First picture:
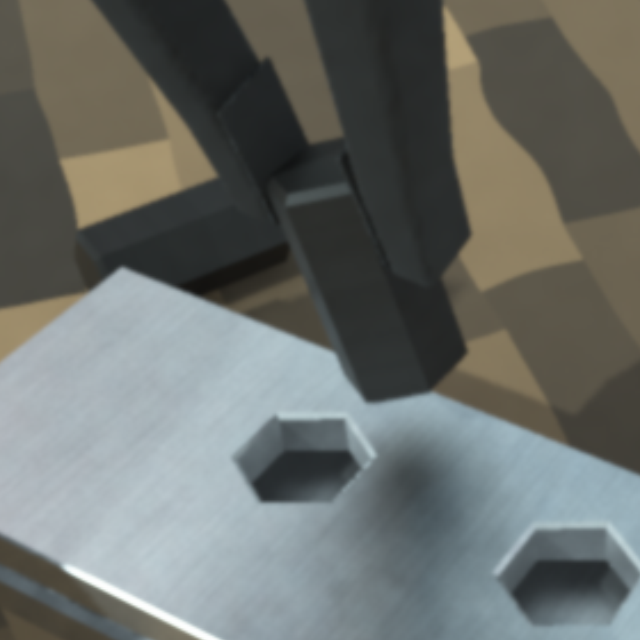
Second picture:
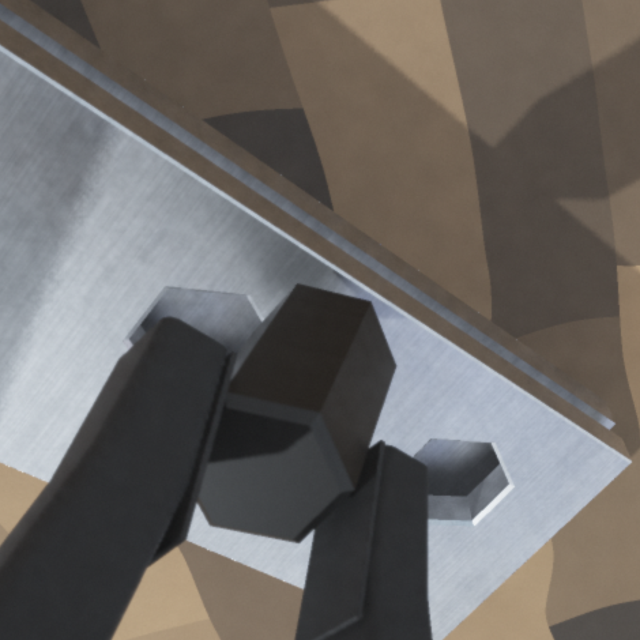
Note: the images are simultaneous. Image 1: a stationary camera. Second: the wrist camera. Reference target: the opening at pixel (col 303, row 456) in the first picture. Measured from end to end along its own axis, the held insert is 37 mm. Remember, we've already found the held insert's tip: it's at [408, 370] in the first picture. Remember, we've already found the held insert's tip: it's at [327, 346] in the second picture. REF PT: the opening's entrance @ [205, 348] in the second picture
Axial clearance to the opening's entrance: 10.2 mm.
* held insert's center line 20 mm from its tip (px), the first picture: [366, 262]
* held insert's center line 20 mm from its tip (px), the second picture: [295, 407]
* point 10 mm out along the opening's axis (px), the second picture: [202, 386]
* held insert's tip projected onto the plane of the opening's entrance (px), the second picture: [324, 310]
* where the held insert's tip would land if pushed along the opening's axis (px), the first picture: [413, 417]

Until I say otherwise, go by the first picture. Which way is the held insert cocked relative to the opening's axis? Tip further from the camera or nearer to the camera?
nearer

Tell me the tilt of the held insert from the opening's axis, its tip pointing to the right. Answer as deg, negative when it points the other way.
12

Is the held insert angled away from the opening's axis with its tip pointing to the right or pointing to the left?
right

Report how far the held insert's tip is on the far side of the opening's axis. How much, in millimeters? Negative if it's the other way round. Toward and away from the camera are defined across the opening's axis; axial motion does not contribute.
5
